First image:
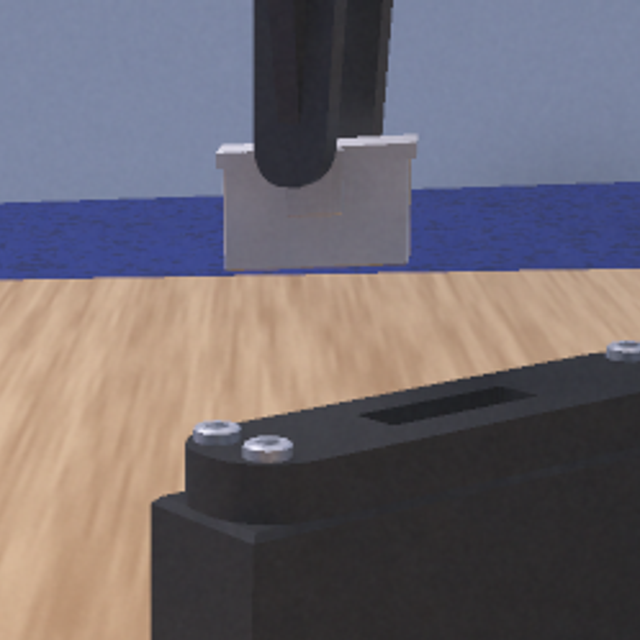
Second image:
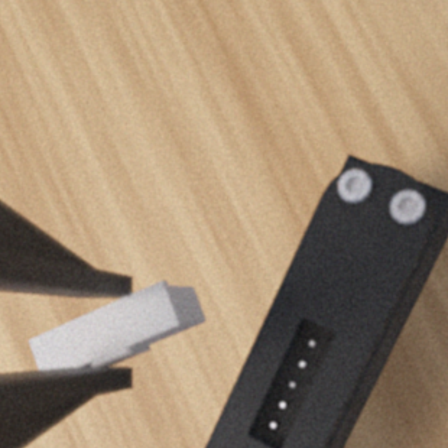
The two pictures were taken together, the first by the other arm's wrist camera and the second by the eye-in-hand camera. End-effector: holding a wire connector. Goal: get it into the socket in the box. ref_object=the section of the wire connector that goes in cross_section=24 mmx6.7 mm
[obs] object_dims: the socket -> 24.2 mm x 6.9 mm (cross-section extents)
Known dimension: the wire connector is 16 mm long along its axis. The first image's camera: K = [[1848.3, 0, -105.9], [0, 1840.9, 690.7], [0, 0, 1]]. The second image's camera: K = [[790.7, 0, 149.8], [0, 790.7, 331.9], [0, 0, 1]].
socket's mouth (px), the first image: (448, 405)
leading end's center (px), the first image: (316, 263)
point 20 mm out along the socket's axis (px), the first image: (459, 245)
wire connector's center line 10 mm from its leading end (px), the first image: (316, 187)
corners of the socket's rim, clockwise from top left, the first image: (355, 415), (500, 385), (539, 395), (393, 425)
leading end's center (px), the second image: (140, 328)
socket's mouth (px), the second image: (290, 385)
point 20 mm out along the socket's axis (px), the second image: (264, 393)
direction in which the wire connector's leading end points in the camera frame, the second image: [0.39, -0.05, 0.92]
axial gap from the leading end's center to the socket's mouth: 15 mm
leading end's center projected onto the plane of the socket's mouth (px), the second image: (170, 328)
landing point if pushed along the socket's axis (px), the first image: (312, 371)
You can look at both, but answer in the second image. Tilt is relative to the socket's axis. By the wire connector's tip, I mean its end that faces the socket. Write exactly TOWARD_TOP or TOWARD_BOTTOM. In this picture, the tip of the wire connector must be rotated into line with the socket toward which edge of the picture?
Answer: TOWARD_BOTTOM
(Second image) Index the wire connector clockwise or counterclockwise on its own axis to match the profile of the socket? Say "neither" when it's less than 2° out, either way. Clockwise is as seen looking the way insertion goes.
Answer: counterclockwise
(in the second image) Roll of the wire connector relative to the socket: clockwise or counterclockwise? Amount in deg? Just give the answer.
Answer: 43.5° clockwise
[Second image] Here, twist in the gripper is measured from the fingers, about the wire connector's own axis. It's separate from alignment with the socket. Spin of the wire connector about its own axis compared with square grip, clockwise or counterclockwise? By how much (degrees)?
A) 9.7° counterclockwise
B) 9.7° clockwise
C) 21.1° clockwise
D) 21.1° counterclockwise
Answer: D
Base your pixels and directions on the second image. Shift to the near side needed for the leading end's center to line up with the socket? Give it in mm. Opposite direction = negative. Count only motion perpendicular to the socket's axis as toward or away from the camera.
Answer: 22
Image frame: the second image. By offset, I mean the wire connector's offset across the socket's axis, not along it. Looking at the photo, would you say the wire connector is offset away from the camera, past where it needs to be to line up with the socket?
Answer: Yes
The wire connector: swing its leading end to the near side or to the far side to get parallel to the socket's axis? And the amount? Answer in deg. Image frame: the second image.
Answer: 1.5° to the far side
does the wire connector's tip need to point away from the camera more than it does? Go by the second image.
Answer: yes
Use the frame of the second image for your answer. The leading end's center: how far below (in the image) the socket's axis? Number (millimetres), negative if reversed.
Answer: -13
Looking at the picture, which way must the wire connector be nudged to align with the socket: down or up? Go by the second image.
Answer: Down
